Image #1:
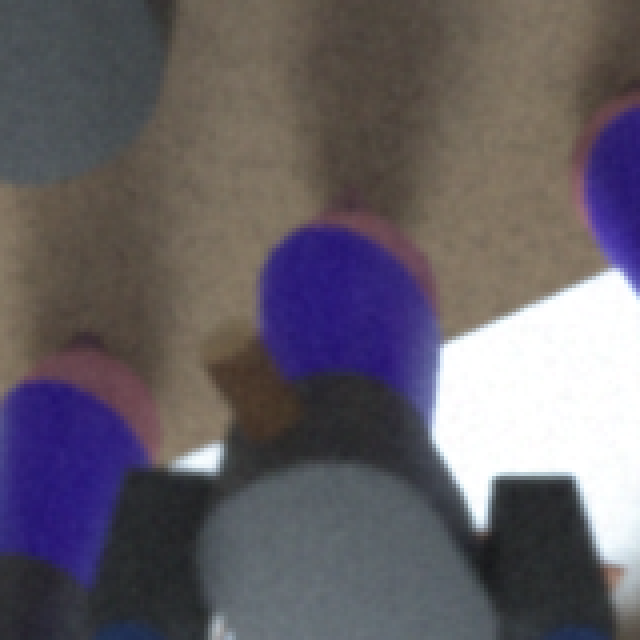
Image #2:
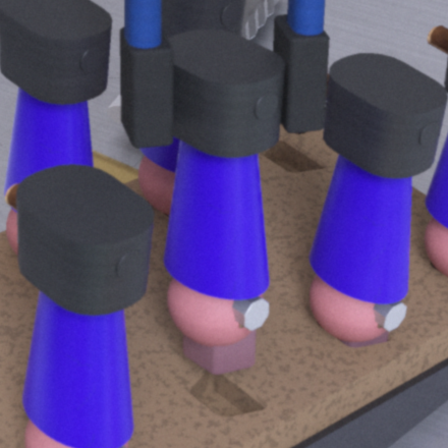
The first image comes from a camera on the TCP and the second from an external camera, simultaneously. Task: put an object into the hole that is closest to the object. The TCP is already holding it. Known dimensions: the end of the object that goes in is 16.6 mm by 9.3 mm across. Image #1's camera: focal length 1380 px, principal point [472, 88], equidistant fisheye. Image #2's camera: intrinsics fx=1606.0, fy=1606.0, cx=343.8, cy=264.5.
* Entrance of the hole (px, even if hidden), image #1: [354, 280]
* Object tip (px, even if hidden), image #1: [352, 253]
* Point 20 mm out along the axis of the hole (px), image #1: [361, 363]
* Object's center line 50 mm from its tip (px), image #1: [350, 470]
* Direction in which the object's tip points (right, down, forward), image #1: [-0.08, -0.27, 0.96]
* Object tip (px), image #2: [214, 356]
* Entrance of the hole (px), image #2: [222, 393]
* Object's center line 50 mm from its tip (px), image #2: [218, 148]
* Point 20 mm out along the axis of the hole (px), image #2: [230, 318]
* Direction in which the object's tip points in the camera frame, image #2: [-0.06, 0.85, 0.53]
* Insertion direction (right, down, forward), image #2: [-0.12, 0.81, 0.58]
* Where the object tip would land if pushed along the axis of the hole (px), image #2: [212, 374]
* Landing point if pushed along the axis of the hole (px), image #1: [350, 235]

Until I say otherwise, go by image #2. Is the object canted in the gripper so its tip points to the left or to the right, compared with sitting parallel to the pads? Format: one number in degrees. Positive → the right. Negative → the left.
0

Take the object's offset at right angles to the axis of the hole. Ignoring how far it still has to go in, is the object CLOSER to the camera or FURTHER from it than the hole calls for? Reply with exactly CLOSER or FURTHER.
FURTHER

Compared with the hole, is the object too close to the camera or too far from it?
Too far

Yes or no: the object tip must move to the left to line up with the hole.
No

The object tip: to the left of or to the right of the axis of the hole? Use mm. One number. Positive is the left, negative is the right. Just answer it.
2.5

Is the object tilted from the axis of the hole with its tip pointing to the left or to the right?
Right

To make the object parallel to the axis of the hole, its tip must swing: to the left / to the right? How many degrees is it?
Left, 3°

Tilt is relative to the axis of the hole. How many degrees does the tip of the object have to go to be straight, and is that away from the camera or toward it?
4°, away from the camera

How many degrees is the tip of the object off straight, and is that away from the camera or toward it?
4°, toward the camera

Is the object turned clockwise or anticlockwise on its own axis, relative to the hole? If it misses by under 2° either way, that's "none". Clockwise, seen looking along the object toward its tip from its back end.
none

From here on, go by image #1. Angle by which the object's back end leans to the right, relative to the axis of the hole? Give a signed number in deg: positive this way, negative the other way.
-2

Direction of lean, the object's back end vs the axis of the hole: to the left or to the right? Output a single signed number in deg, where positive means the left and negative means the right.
2
